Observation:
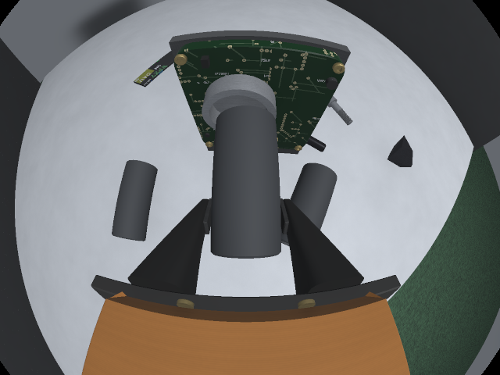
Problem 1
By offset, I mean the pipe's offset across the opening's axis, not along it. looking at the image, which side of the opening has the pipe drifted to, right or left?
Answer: right

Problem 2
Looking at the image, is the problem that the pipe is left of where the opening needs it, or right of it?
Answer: It's right of it.

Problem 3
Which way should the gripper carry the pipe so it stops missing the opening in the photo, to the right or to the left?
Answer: It should carry it to the left.

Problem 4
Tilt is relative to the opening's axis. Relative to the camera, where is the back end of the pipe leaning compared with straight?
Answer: Away from the camera

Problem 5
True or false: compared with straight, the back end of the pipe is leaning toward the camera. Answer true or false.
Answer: false

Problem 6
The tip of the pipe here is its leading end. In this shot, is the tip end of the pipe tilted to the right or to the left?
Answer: It's tilted to the left.
